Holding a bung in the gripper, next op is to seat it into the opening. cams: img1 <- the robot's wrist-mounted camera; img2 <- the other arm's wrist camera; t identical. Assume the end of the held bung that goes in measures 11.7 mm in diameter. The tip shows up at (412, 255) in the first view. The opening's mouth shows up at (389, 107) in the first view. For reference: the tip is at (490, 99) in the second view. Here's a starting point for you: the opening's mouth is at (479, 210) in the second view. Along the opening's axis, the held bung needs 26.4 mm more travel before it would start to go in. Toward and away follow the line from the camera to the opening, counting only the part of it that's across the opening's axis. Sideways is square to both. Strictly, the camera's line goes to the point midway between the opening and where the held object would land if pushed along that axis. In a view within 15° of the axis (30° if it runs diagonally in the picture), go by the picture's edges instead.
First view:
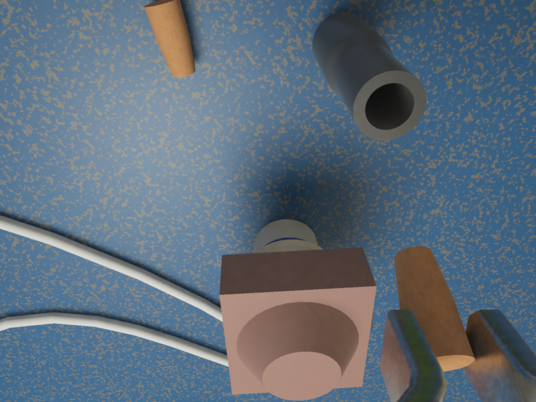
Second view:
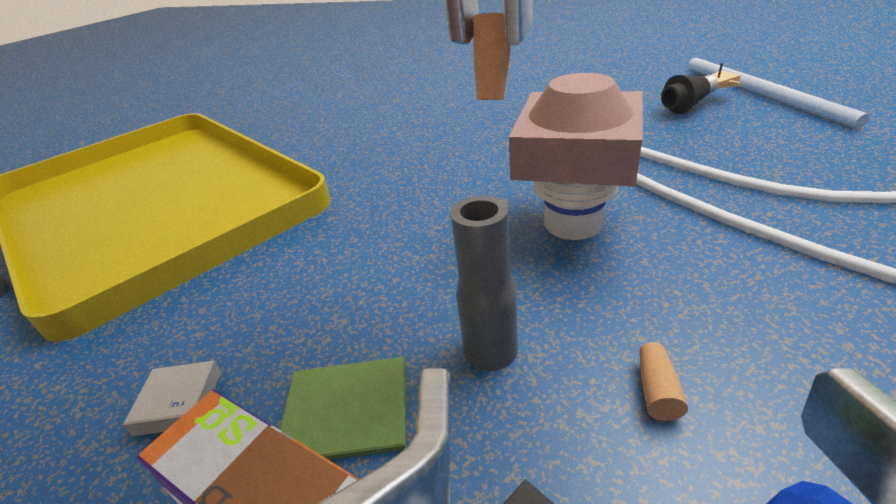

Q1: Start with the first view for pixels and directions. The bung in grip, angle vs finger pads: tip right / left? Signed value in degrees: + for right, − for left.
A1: -2.9
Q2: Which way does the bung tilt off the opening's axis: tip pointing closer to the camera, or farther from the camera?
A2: closer
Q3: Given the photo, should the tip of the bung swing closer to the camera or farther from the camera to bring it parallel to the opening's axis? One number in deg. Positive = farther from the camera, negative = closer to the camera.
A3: 17.7
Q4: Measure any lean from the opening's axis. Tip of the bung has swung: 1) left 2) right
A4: 2
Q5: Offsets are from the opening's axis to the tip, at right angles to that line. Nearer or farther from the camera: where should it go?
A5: nearer
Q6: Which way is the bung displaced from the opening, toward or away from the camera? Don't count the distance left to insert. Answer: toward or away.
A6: away
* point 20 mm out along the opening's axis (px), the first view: (415, 141)
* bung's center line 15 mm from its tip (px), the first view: (429, 316)
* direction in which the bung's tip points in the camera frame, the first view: [-0.05, -0.81, 0.59]
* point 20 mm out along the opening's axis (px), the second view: (474, 153)
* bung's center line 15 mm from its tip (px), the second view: (491, 51)
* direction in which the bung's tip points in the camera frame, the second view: [-0.01, 0.96, 0.29]
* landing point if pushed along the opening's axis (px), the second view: (494, 171)
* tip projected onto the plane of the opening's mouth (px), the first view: (383, 195)
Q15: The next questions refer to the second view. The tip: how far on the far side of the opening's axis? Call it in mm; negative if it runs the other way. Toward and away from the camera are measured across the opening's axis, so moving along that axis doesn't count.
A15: 26.3
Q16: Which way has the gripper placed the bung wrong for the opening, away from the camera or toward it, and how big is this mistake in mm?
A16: Away from the camera, 26.3 mm.
